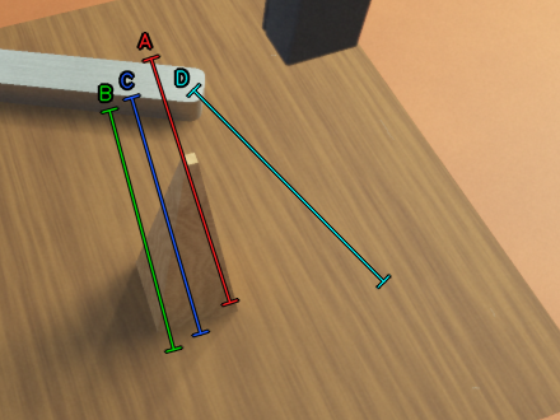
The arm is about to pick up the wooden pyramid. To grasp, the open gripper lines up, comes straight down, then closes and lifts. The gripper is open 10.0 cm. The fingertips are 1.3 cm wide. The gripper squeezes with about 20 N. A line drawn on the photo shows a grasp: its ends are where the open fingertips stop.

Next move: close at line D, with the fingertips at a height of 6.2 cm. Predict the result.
The fingers miss it, and close on air.
